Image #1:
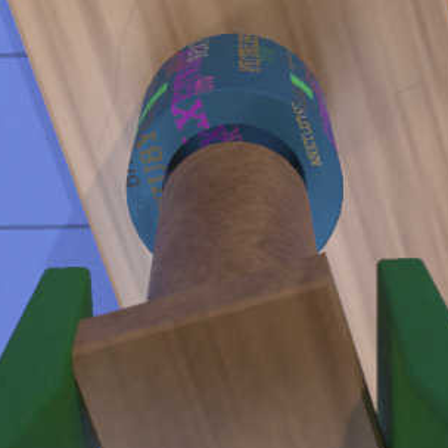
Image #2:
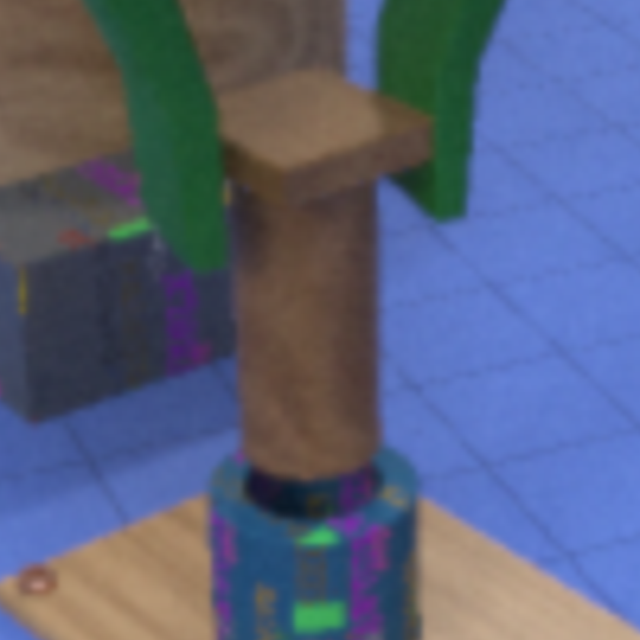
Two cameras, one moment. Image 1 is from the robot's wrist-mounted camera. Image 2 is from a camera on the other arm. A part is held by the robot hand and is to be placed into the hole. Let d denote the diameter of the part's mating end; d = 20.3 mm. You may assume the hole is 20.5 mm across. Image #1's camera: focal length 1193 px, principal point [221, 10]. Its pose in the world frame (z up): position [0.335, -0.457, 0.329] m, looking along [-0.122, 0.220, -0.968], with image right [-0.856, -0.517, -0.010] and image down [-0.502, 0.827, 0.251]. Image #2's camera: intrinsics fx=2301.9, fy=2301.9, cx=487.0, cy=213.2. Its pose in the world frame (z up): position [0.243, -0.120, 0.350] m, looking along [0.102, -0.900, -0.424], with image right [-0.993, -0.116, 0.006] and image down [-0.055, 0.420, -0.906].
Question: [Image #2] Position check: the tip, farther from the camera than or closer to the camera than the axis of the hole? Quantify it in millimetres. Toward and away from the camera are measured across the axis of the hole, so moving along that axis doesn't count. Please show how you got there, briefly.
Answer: Image #2: tip at [311, 441], hole at [313, 482]
Image #1: tip at [234, 211], hole at [234, 192]
Let g be the gap along the axis, d the offset away from image #2's camera, and s the offset to the right in image #2
s ≈ 0.0 mm
In image #2 it looks 5.9 mm out along the axis: 0.85 g + 0.52 d = 5.9
In image #1 it looks 2.6 mm out along the axis: 0.39 g - 0.86 d + 0.31 s = 2.6
Solving: g = 6.9 mm, d = 0.1 mm
So: 0.1 mm farther
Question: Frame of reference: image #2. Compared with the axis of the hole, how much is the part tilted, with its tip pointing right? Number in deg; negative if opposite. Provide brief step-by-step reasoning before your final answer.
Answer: Tip at [311, 441]
50 mm back along its center line: [302, 118]
If it were straight, that would be at [301, 118]
The difference has a component of 0.1 px right
At about 7.49 px/mm, that's 0.1 / 7.49 = 0.0 mm
Its back end leans asin(0.0 / 50) = 0° that way
So: 0
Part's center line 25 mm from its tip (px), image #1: [235, 302]
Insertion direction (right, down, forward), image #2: [-0.01, 0.91, 0.42]
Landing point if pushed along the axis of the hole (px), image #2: [313, 482]
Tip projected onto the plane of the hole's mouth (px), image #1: [234, 191]
